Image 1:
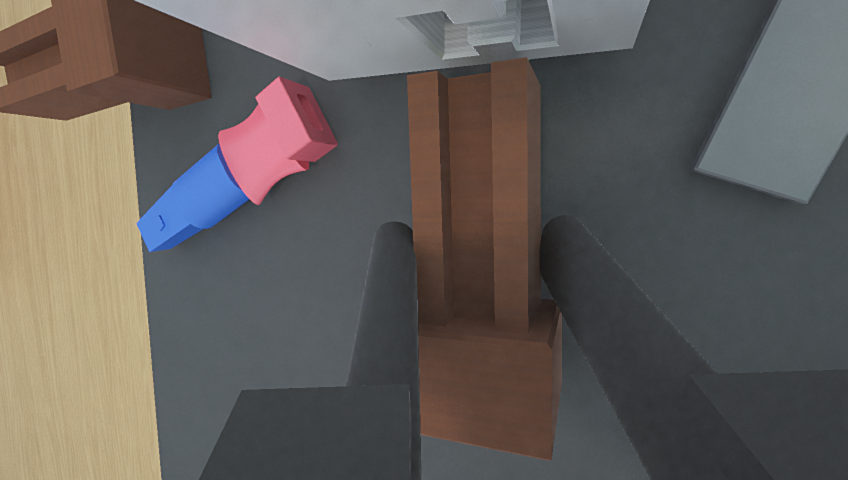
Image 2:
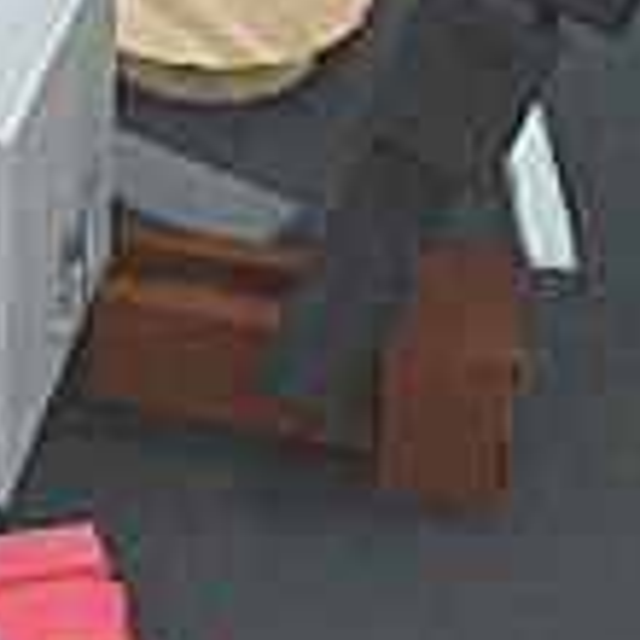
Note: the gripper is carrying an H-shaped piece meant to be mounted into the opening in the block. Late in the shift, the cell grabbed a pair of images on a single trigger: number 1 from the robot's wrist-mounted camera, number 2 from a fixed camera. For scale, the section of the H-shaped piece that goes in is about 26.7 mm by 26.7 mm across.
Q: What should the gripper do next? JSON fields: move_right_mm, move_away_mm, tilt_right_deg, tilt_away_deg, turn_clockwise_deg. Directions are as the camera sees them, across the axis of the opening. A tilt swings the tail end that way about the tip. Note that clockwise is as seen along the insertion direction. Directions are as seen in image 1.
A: {"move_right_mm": 1.2, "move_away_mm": -10.5, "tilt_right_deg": -2, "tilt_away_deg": 0, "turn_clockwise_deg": 1}
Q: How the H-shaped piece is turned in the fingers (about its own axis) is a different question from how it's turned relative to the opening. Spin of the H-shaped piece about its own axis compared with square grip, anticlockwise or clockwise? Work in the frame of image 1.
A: Anticlockwise
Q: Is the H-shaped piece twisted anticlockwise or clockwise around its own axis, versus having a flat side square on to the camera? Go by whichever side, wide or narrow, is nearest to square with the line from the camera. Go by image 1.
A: Anticlockwise
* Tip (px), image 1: [478, 80]
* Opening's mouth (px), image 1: [484, 33]
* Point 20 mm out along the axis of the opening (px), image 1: [482, 127]
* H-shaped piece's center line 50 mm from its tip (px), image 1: [482, 280]
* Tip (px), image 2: [105, 307]
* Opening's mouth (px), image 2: [76, 252]
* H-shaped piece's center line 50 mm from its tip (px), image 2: [343, 350]
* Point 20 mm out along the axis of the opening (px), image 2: [169, 270]
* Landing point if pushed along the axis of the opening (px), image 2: [71, 300]
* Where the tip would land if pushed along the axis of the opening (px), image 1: [479, 49]
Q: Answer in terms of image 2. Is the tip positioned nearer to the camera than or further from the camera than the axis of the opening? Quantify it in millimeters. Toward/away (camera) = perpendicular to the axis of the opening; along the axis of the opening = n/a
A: Further, 3 mm
